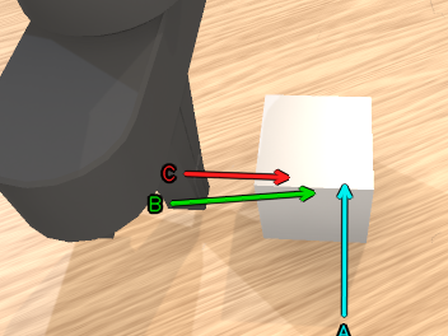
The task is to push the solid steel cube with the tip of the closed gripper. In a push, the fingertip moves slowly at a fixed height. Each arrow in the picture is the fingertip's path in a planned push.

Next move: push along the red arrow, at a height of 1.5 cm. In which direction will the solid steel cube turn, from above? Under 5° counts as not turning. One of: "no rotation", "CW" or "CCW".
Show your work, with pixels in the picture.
The push goes from (185, 173) to (286, 177).
In the picture, it goes mostly right.
The center of mass is at (316, 169). Projected to the push's height, it's at (316, 178).
The push's line passes through the center of mass.
Pushing right, through the center of mass, slides it with almost no turn.
Answer: no rotation
